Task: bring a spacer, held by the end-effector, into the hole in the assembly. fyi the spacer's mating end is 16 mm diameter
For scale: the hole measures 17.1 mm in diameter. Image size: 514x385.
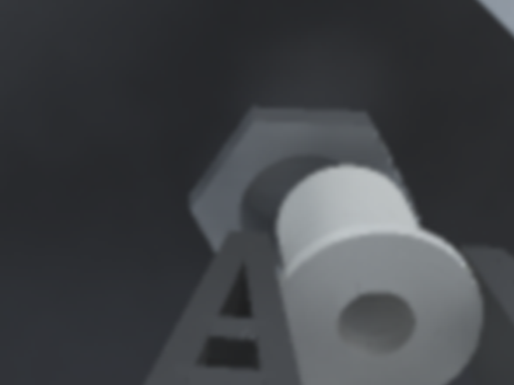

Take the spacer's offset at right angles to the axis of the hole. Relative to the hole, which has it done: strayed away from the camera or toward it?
toward
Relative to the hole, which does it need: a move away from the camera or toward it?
away
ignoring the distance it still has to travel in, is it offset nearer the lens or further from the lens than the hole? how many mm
nearer the lens, 1.0 mm
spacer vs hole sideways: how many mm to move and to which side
4.4 mm, left
